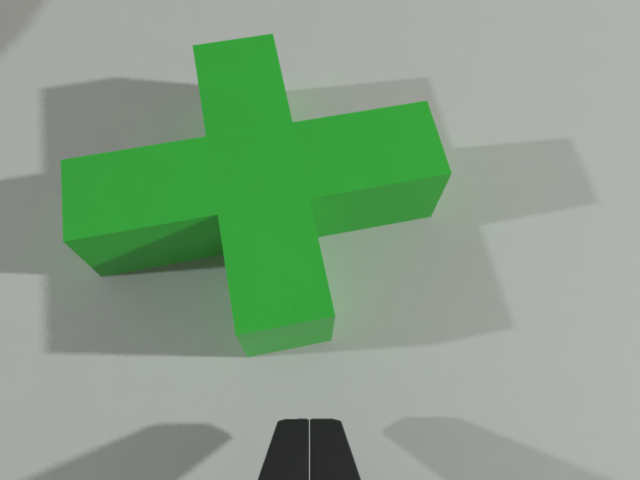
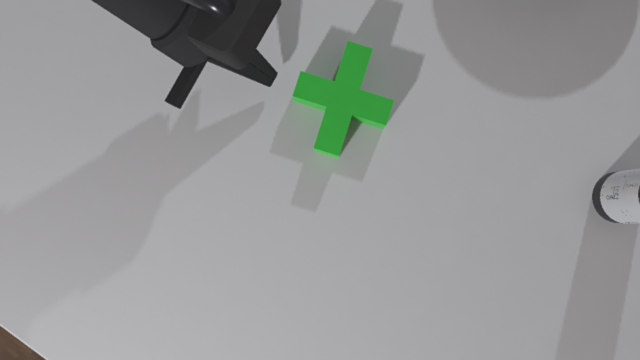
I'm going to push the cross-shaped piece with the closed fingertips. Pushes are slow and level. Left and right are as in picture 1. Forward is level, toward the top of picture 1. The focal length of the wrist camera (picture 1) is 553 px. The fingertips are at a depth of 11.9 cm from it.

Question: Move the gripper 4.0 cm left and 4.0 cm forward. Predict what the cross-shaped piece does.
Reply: It slides, and turns clockwise by about 30° (seen from above).

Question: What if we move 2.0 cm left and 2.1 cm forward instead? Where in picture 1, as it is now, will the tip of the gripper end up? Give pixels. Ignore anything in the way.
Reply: (223, 326)
